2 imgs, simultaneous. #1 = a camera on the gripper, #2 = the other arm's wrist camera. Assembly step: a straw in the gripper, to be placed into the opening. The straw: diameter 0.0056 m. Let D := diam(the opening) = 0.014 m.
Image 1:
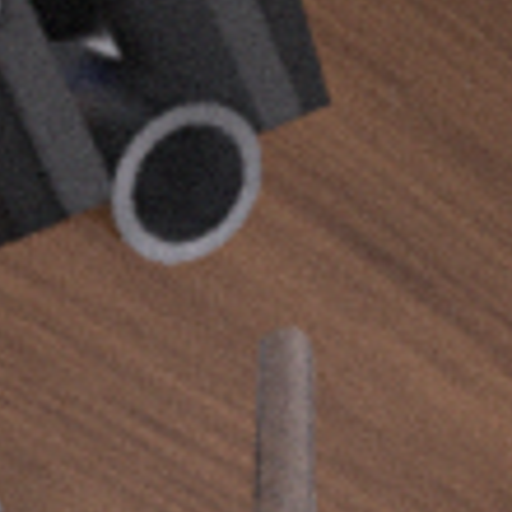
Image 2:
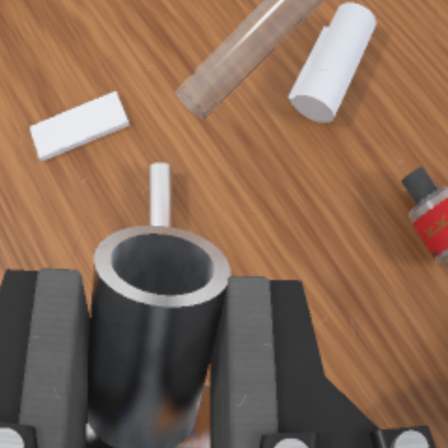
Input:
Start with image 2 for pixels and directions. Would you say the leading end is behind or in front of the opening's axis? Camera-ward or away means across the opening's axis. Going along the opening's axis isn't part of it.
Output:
behind

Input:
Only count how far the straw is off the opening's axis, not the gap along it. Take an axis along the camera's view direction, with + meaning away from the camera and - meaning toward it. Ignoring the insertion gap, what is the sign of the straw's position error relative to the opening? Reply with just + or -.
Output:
+

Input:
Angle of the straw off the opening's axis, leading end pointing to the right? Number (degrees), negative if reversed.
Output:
-35
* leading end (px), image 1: [285, 350]
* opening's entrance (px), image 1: [189, 184]
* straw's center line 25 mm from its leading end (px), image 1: [283, 496]
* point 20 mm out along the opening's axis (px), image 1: [296, 246]
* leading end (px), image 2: [190, 104]
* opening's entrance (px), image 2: [162, 262]
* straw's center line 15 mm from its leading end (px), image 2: [266, 27]
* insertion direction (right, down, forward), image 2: [-0.13, 0.89, 0.44]
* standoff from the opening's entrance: 18 mm
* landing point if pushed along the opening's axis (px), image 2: [173, 215]
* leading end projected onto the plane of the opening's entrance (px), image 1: [193, 287]
